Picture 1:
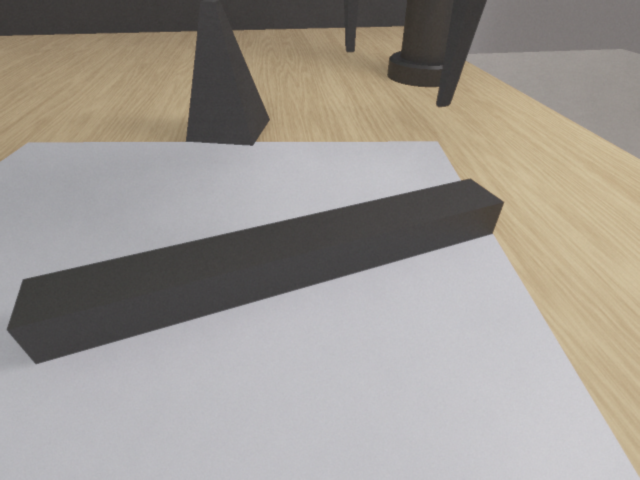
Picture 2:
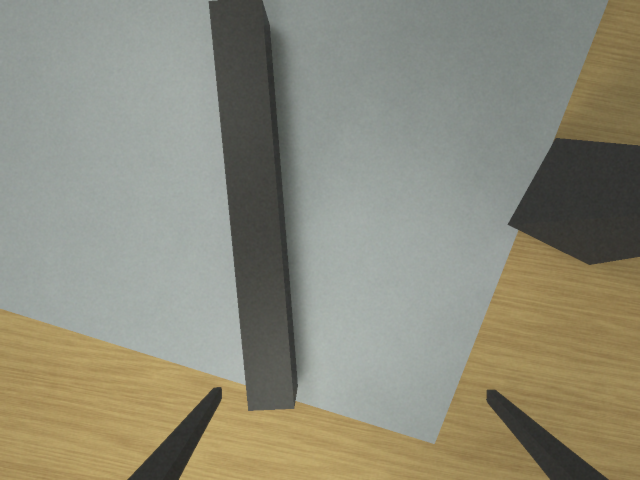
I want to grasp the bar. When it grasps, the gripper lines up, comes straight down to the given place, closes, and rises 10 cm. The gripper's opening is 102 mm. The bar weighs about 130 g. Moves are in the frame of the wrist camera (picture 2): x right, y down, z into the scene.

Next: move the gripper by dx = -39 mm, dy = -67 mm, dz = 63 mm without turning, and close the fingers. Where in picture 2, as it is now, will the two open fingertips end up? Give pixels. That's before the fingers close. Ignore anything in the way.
(194, 228) and (361, 227)

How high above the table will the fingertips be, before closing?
8 mm

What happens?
It's held firmly, and lifts cleanly.
